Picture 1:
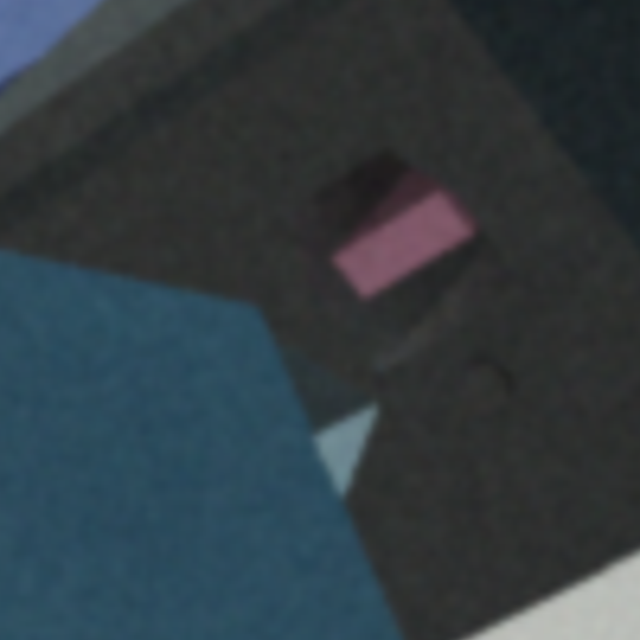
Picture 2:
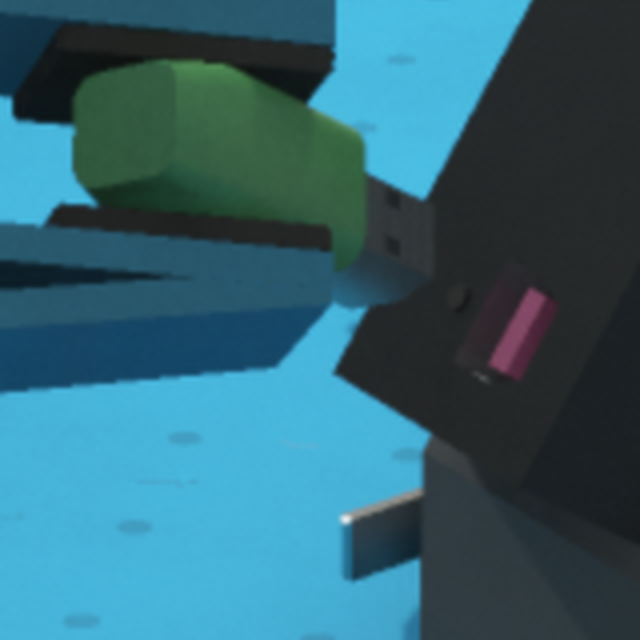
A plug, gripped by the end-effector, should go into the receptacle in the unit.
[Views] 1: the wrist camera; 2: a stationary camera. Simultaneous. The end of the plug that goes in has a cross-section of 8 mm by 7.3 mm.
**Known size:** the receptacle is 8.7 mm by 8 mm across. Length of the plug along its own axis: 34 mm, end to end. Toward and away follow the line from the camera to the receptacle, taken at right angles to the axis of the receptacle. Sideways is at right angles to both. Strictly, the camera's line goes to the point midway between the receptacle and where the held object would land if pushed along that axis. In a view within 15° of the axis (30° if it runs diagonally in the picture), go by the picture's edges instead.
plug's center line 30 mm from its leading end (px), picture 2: x=161, y=141
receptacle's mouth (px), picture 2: x=509, y=326
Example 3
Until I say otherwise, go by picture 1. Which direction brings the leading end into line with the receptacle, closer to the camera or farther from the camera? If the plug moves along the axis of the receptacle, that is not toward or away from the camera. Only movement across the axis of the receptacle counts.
closer
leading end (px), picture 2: x=393, y=250
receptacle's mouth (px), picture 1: x=393, y=255
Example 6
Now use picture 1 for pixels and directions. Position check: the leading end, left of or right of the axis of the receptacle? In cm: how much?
right, 0.13 cm
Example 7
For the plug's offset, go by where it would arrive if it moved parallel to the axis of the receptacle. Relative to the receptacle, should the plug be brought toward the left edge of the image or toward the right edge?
It should be brought toward the left edge.
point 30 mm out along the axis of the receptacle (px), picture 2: x=220, y=181
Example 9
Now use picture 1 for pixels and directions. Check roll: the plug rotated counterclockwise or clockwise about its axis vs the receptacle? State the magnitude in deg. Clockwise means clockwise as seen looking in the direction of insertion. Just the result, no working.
counterclockwise, 33°
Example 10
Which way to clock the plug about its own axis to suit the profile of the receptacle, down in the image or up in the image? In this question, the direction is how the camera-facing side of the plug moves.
down
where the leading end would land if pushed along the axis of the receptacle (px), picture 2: x=504, y=307
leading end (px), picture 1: x=278, y=437
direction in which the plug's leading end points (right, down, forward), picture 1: [0.62, -0.31, 0.72]
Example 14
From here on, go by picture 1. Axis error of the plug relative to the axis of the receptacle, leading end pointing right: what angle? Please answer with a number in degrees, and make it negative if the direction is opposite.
14
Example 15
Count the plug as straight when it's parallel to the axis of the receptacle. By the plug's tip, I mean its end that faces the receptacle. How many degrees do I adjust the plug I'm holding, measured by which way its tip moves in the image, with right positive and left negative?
-14°
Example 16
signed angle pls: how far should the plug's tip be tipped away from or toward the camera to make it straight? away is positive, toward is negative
-4°
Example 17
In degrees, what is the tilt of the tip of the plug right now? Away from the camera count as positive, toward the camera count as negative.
+4°
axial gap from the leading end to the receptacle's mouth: 1.18 cm
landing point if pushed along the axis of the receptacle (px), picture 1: x=399, y=296
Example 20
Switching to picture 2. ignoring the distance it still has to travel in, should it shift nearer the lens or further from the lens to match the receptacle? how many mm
nearer the lens, 1.6 mm
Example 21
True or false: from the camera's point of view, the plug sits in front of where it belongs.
False
